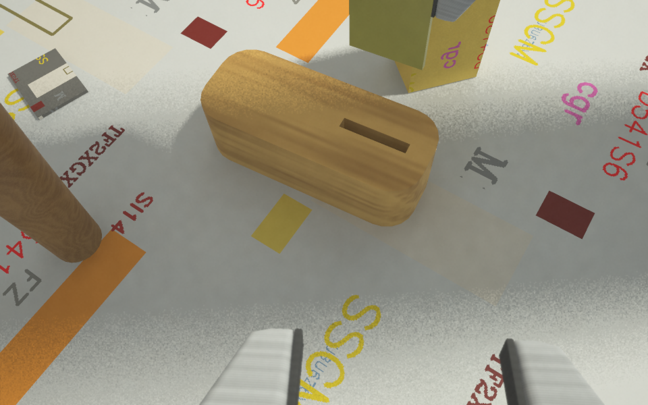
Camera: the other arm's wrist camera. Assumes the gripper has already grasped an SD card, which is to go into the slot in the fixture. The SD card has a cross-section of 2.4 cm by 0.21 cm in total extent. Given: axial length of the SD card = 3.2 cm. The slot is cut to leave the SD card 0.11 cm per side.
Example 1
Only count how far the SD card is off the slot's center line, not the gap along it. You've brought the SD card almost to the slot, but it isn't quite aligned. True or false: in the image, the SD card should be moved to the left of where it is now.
True
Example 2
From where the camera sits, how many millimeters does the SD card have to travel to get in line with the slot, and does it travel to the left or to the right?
1.7 mm, to the left
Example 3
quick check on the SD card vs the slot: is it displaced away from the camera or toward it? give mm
away from the camera, 4.3 mm
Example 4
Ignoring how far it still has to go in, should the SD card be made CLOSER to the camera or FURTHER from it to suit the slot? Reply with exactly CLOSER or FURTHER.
CLOSER
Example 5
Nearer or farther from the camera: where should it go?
nearer
